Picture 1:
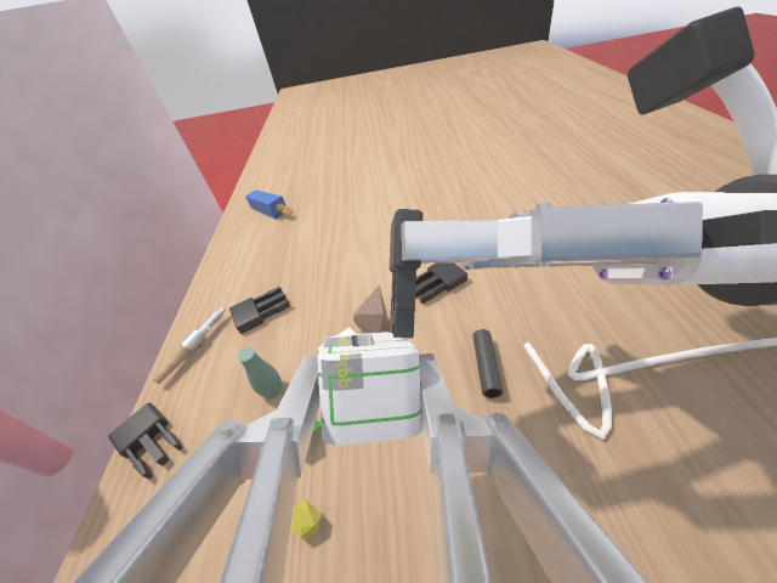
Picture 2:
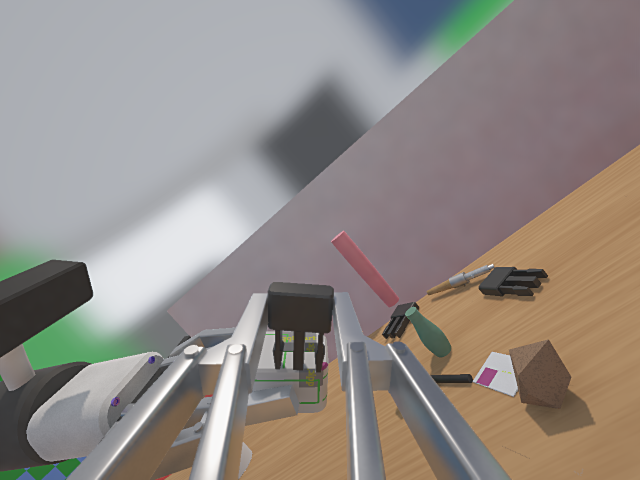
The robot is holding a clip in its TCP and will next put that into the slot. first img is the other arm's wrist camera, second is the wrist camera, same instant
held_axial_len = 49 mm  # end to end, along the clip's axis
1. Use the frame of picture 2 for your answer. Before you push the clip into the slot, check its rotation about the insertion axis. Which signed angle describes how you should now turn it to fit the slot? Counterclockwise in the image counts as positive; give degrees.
+4°
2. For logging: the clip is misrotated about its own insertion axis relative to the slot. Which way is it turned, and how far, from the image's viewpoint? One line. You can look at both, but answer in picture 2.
clockwise 4 degrees
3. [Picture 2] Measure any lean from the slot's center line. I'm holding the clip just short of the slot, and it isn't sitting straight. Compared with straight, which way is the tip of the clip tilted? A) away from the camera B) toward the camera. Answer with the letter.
A
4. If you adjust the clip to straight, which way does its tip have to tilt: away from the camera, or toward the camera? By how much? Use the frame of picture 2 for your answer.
Toward the camera, 6 degrees
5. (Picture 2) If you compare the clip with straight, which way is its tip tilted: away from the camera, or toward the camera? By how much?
Away from the camera, 6 degrees
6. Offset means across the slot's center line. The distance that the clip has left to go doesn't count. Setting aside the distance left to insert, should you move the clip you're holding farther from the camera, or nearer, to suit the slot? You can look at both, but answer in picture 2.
Farther
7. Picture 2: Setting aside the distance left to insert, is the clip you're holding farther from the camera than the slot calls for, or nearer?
Nearer
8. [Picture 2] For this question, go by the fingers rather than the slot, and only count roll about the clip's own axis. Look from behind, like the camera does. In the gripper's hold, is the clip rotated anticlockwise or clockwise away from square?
It's rotated clockwise by 4 degrees.
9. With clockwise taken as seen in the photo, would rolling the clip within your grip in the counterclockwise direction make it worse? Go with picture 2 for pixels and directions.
No
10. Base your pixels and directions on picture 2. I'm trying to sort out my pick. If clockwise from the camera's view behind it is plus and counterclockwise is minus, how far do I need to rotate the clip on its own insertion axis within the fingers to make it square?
-4°
